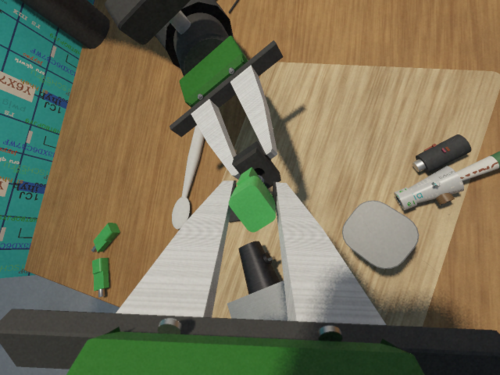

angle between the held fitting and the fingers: 12 deg
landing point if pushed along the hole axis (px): [257, 176]
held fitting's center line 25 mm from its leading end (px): [255, 192]
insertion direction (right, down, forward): [0.03, -0.45, 0.89]
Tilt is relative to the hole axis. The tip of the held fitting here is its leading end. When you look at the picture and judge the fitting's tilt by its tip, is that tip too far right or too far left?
The tip is too far right.
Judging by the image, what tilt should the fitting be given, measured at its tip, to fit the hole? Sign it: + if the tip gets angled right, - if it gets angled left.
-3°
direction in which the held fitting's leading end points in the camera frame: [0.08, -0.26, 0.96]
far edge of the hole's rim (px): [258, 180]
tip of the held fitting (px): [257, 181]
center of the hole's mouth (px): [258, 174]
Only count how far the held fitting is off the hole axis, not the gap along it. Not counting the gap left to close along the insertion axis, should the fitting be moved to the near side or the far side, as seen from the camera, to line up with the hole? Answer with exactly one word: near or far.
near
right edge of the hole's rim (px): [265, 174]
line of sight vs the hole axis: 24 deg
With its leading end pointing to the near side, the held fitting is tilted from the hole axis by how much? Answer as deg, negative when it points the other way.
-11
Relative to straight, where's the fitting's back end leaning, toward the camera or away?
It's leaning toward the camera.
